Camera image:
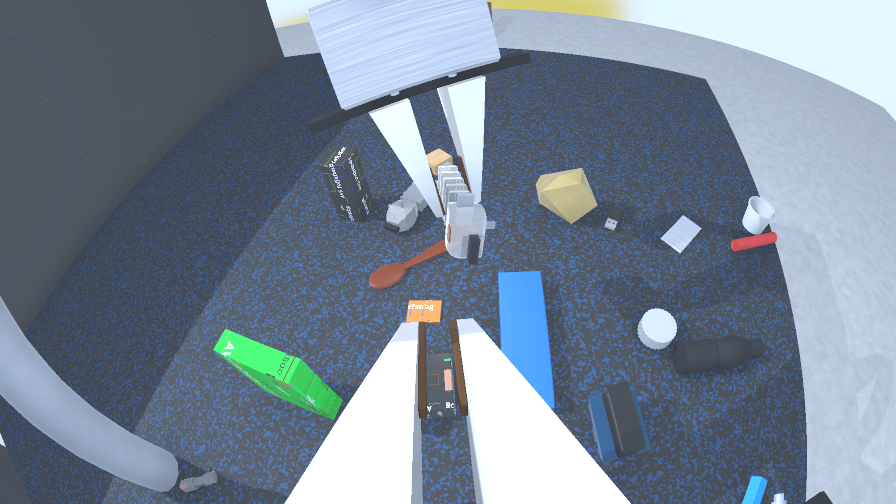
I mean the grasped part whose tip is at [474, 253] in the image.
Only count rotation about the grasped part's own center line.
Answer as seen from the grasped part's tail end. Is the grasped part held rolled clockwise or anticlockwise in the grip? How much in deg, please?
17.5° anticlockwise
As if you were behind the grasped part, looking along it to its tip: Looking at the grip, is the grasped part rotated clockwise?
No
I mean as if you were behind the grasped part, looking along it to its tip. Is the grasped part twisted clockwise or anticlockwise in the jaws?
Anticlockwise
